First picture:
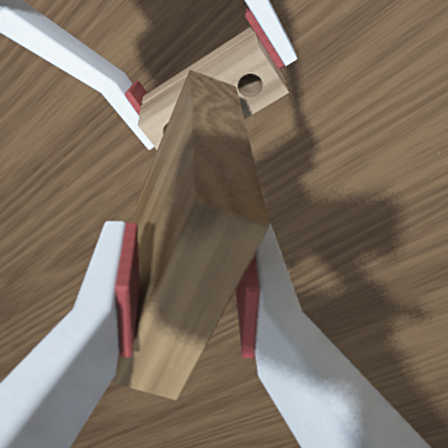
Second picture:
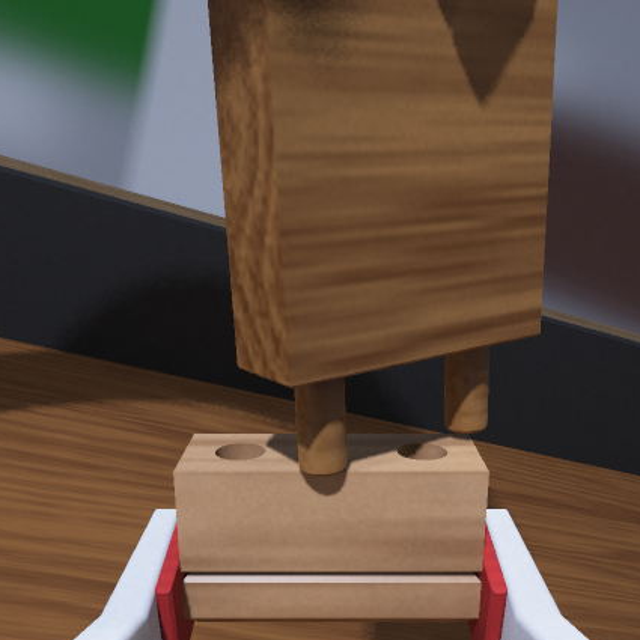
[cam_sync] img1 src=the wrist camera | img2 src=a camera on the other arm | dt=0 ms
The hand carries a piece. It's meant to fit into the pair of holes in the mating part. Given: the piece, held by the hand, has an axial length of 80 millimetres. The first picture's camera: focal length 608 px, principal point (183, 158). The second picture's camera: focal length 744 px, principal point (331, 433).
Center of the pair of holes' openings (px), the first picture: (211, 109)
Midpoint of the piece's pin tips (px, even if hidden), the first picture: (183, 126)
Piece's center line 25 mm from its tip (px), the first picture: (183, 165)
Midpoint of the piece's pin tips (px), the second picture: (398, 447)
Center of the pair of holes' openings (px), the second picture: (331, 451)
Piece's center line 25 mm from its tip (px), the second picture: (397, 267)
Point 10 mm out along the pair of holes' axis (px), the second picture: (331, 383)
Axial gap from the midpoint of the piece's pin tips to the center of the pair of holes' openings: 0.0008 m
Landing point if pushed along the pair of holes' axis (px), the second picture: (398, 452)
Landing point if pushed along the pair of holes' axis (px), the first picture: (183, 125)
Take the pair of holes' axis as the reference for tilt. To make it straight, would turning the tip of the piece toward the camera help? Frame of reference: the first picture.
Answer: Yes
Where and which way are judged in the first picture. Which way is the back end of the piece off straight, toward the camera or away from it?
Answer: Toward the camera, by 1.7°.
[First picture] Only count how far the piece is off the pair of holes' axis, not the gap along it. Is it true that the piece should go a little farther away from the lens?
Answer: No
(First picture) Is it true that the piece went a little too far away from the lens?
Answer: Yes
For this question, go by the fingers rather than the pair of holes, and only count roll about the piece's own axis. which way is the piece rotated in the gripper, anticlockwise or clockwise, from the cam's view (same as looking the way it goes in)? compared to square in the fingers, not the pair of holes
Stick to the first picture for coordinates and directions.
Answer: clockwise
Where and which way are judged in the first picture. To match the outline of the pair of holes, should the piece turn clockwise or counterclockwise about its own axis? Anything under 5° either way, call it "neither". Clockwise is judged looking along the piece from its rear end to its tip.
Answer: Clockwise
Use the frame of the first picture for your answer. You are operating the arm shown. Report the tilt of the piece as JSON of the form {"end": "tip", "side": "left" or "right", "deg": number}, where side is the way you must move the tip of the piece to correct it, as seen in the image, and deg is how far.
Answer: {"end": "tip", "side": "right", "deg": 1.6}
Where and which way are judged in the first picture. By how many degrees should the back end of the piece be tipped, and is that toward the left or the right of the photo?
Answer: 1.6°, toward the left.
